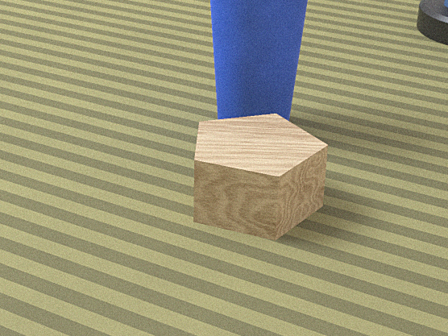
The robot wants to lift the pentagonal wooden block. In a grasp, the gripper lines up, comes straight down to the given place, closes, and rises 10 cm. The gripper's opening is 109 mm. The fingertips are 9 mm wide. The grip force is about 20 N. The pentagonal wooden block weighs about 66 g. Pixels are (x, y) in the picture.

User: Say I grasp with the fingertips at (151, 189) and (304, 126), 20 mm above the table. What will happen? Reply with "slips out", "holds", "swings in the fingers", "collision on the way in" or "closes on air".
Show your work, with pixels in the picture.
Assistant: Way in: clear.
The fingers overlap it by 15 mm from their tips.
Width at the pads: 53 mm
Once gripped, the pads press on it about 20° from head-on.
Weight: about 66 g
Center of mass: (253, 173), 17 mm horizontally from the middle of where it's gripped
The pads can hold that.
Answer: holds
